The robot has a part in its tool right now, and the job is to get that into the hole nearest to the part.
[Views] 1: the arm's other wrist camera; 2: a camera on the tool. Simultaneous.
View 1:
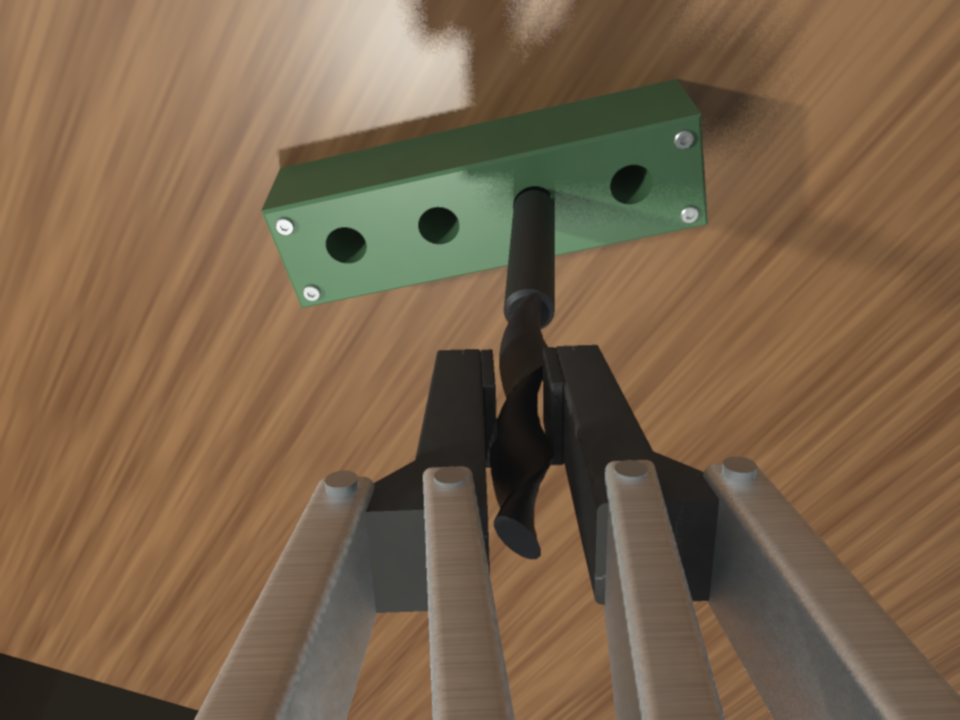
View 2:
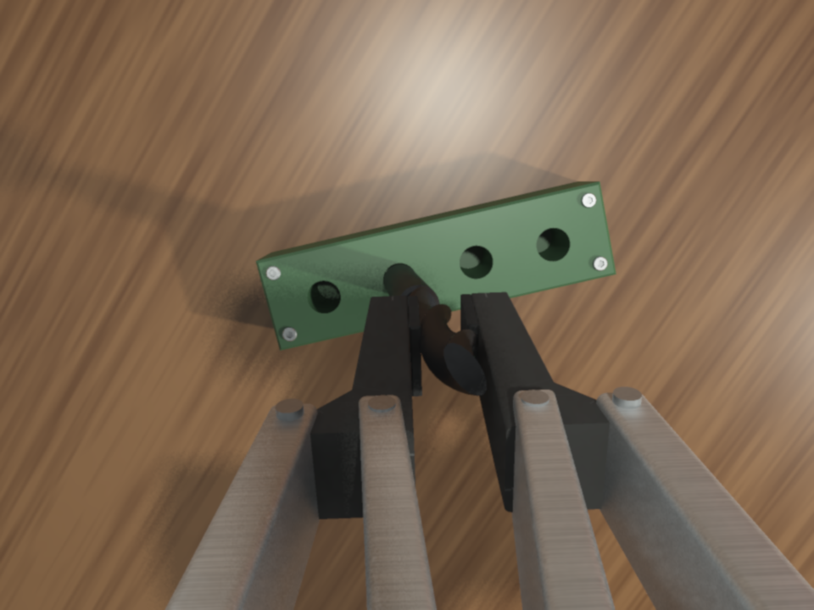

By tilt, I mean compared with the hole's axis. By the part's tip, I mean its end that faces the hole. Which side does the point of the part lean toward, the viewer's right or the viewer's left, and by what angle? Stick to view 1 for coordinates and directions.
The viewer's right, 6°

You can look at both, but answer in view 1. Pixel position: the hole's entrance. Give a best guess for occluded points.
(533, 205)

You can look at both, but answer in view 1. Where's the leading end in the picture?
(534, 207)

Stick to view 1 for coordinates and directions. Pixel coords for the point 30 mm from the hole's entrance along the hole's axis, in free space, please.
(542, 255)

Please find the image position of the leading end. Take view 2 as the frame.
(399, 280)

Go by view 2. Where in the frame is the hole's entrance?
(399, 279)

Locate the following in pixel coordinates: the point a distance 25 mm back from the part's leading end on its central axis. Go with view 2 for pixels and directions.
(407, 290)

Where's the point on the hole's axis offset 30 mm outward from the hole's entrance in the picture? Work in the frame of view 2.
(399, 293)

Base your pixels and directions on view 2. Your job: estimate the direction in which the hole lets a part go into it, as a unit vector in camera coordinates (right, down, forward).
[-0.01, -0.18, 0.98]

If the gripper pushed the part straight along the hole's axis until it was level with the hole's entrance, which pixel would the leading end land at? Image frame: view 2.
(399, 279)

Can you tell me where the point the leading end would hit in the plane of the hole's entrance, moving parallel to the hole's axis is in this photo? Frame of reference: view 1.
(533, 205)
